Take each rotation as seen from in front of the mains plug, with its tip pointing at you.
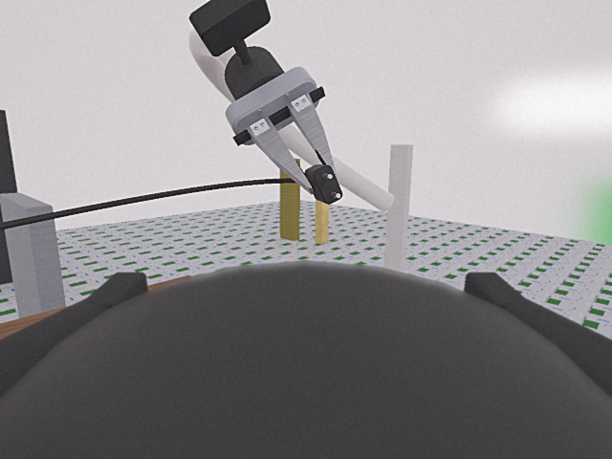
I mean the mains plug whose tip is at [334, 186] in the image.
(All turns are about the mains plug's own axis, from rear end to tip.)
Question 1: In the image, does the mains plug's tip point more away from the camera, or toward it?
toward

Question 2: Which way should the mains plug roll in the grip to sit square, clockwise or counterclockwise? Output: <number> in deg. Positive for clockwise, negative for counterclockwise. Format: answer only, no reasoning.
-5
